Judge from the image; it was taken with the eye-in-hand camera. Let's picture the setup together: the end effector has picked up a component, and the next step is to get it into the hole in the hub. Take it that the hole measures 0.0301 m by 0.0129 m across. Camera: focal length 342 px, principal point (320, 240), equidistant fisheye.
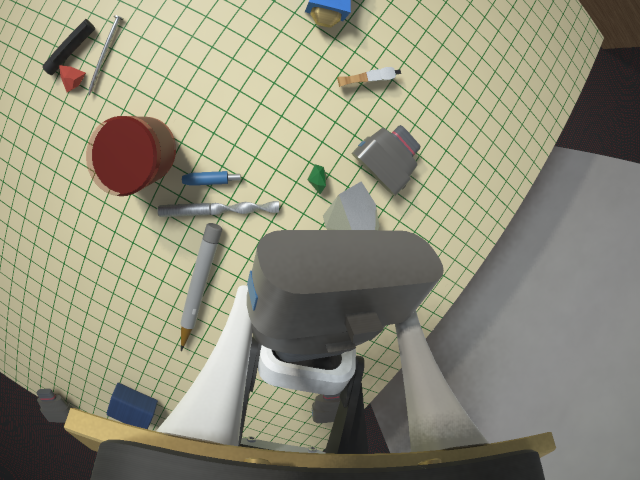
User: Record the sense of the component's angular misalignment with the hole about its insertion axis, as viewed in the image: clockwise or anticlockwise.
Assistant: anticlockwise
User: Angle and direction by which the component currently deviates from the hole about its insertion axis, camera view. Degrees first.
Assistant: 22.7° counterclockwise
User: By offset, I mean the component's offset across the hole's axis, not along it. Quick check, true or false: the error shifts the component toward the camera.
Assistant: True
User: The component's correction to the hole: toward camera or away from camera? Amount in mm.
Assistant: Away from camera, 12 mm.
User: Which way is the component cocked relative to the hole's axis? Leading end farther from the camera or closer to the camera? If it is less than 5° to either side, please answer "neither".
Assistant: neither
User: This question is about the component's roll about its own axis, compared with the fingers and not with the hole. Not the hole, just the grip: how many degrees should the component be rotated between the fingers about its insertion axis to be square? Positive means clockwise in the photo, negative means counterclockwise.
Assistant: 18.4°
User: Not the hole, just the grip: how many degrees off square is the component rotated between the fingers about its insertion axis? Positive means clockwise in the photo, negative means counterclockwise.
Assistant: -18.4°
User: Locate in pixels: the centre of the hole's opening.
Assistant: (307, 353)
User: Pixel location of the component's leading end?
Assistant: (312, 346)
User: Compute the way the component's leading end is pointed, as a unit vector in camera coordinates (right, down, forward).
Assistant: [-0.28, 0.71, 0.64]
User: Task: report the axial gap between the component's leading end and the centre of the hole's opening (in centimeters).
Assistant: 2.5 cm
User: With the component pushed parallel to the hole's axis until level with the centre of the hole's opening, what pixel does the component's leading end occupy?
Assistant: (299, 377)
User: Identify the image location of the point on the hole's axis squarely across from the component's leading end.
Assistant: (320, 320)
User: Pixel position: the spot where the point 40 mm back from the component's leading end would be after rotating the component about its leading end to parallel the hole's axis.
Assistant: (344, 266)
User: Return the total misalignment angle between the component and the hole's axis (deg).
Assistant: 3.7°
